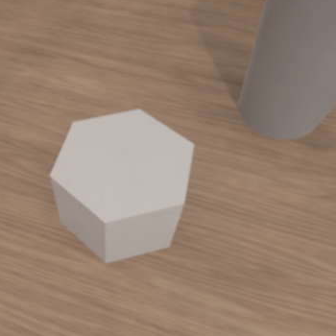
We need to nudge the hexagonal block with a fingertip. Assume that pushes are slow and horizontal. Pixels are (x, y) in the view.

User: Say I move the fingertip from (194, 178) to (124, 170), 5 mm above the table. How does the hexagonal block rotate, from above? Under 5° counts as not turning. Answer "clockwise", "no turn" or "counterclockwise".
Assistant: counterclockwise
